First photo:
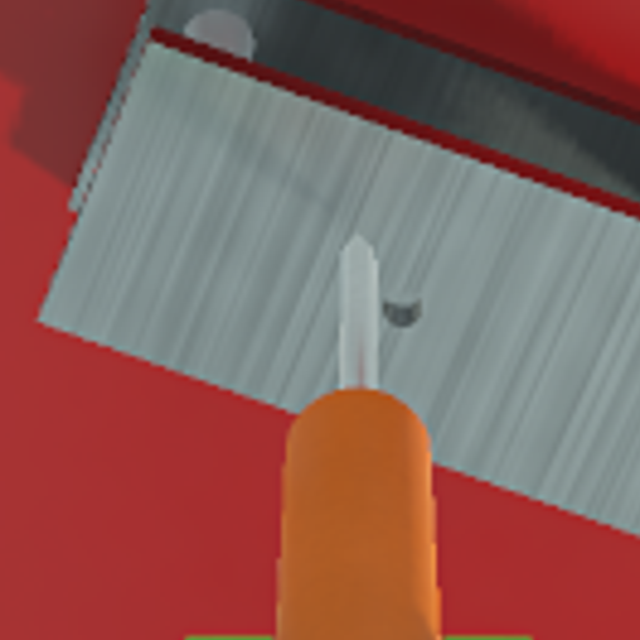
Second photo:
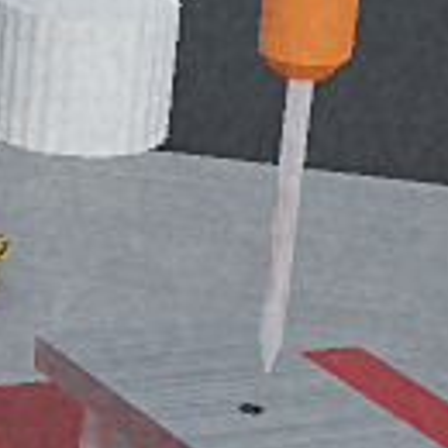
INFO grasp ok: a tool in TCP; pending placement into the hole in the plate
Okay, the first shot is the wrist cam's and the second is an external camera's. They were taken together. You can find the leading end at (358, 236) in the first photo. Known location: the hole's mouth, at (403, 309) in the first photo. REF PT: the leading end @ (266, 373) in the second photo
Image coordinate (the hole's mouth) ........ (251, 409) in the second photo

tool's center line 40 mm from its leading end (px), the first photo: (358, 562)
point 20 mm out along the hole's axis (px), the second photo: (277, 184)
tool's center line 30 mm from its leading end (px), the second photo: (306, 36)
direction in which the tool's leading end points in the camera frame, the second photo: [-0.03, 0.91, 0.42]
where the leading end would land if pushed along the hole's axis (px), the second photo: (265, 385)
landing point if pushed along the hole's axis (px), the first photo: (358, 229)
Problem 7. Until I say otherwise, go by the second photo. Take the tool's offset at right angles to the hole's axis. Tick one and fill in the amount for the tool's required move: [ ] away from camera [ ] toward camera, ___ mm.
Toward camera, 6.1 mm
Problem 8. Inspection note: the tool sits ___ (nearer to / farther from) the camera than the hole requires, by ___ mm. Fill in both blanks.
Farther from, 6.1 mm
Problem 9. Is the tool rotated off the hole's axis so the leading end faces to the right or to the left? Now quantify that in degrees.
0°
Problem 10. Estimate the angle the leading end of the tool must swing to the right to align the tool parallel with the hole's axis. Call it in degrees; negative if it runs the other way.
0
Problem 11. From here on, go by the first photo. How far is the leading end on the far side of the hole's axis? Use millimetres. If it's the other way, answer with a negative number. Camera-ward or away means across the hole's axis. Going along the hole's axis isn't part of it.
-5.5
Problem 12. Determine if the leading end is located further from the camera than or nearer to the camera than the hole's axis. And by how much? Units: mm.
nearer, 5.5 mm
